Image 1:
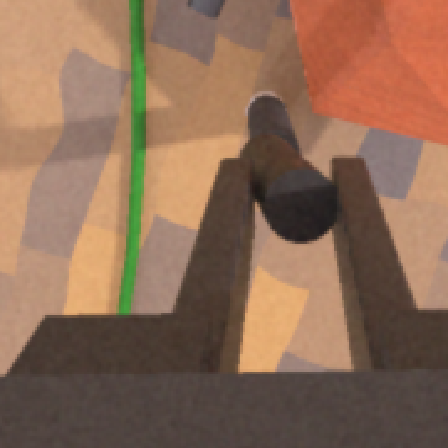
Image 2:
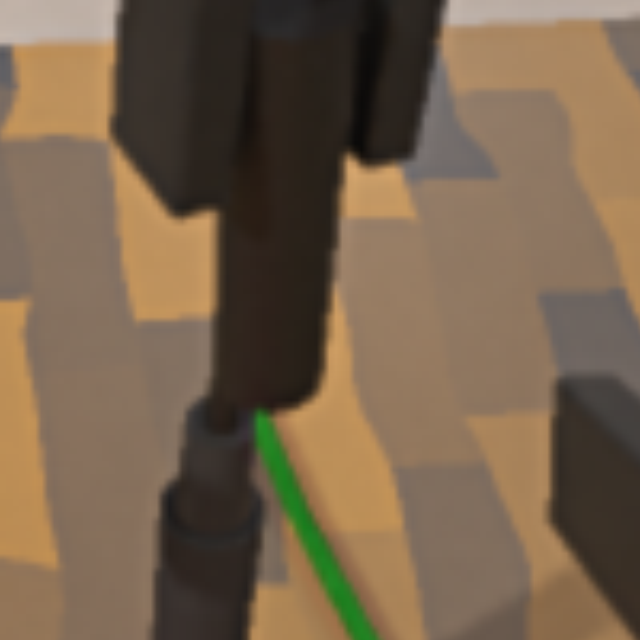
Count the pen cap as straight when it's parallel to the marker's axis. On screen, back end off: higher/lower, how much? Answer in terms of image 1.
Higher, 3°
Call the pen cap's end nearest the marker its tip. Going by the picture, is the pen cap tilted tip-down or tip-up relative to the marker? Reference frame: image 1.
tip-down
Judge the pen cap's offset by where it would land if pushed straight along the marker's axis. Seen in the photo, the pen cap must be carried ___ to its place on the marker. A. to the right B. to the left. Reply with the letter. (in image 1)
A
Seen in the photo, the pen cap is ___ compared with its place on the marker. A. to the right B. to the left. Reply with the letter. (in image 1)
B
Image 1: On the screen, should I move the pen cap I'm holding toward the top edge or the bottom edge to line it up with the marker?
bottom
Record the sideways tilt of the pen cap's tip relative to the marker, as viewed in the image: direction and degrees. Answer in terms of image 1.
Left, 5°
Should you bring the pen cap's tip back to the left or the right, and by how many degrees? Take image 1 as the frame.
The right, 5°
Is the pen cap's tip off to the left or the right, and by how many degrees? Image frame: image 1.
The left, 5°
